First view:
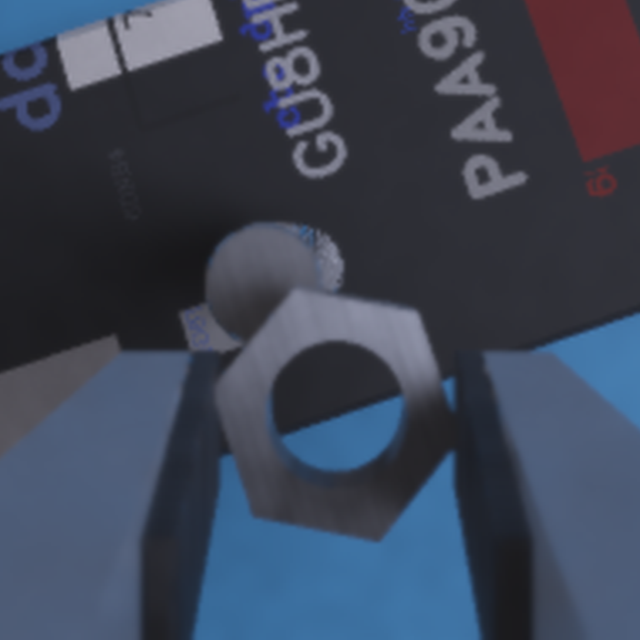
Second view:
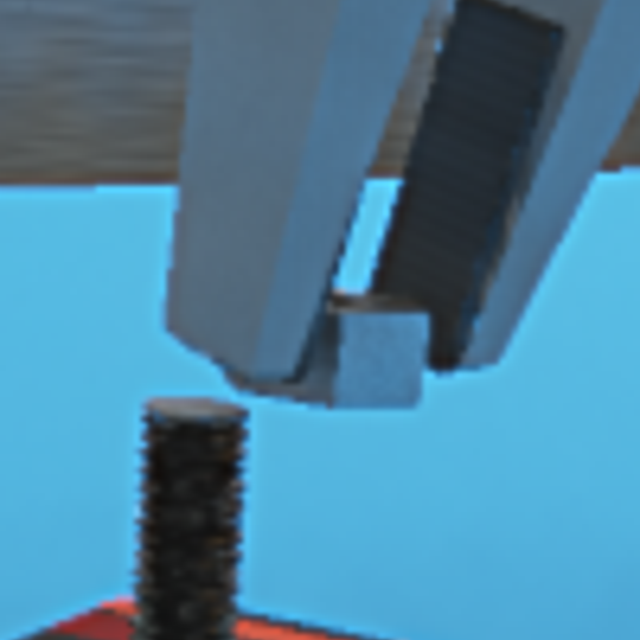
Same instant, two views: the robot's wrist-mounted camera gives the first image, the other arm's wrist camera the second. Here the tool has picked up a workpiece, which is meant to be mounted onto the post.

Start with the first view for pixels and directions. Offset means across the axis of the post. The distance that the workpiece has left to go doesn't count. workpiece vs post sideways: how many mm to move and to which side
6.0 mm, left
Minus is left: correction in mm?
-6.0 mm
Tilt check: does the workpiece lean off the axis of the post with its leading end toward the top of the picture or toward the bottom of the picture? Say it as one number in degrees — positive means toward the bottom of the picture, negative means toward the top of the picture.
0
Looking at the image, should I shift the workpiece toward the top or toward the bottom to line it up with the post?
Shift it toward the top of the image.
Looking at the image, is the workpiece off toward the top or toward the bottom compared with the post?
It's off toward the bottom of the image.
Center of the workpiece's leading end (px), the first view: [336, 400]
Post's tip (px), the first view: [263, 284]
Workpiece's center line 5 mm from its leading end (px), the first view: [336, 408]
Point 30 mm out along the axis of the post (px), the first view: [217, 301]
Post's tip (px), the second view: [196, 406]
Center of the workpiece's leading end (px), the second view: [317, 391]
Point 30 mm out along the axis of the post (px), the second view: [215, 78]
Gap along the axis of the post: 2.4 mm
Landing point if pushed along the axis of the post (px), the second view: [315, 417]
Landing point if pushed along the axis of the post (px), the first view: [337, 397]
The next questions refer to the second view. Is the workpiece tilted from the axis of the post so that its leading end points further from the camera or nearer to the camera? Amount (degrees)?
2° nearer
